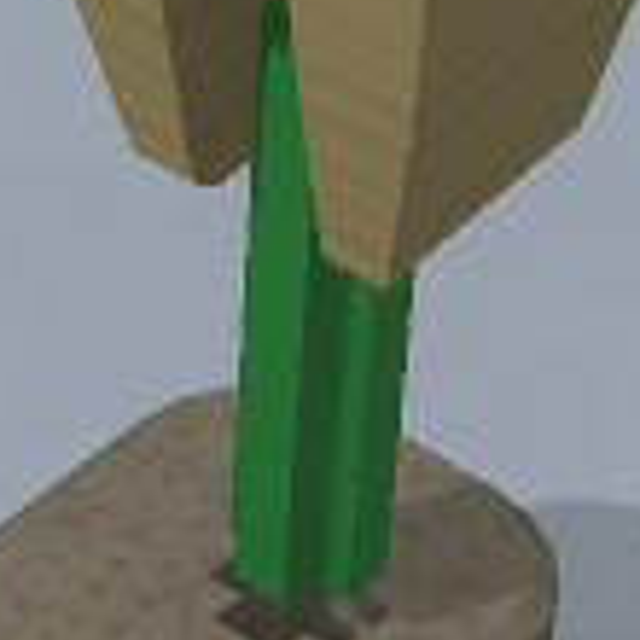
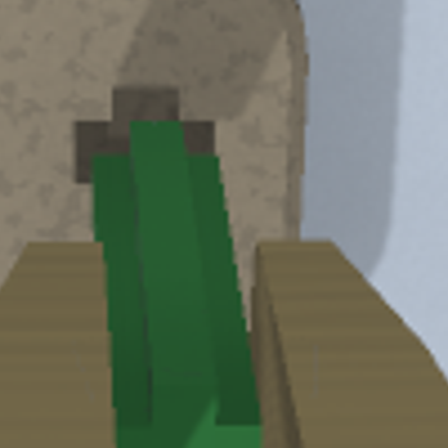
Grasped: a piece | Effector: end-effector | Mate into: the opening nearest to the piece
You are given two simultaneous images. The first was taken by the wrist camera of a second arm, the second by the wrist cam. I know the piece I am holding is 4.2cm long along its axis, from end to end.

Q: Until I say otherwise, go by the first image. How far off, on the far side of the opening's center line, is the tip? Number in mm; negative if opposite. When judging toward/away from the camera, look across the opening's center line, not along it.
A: -1
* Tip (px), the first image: (307, 551)
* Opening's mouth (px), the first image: (299, 593)
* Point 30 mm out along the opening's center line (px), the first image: (326, 239)
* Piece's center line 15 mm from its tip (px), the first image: (321, 377)
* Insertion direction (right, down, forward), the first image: [0.01, 0.71, 0.71]
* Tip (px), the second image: (154, 178)
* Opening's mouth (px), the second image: (144, 152)
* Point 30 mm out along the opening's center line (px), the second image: (161, 328)
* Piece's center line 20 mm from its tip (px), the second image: (166, 294)
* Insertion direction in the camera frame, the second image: [0.00, -0.33, 0.94]
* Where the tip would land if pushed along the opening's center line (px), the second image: (152, 155)
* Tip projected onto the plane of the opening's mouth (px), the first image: (303, 600)
